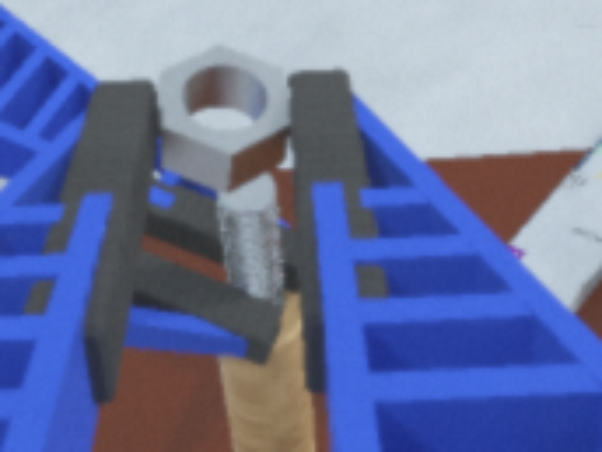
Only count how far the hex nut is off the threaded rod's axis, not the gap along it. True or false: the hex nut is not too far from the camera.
True
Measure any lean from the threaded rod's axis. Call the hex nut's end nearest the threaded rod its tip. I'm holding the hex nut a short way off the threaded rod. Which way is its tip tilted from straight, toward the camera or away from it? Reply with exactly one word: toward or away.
away
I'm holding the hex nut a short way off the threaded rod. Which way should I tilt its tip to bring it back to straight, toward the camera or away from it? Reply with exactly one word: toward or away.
toward
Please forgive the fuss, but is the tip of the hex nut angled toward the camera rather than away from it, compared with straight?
No
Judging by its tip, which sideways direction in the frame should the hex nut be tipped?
Right
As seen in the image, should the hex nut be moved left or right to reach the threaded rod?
Right
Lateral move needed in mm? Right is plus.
2.2 mm
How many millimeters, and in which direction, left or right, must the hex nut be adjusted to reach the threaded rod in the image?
2.2 mm, right
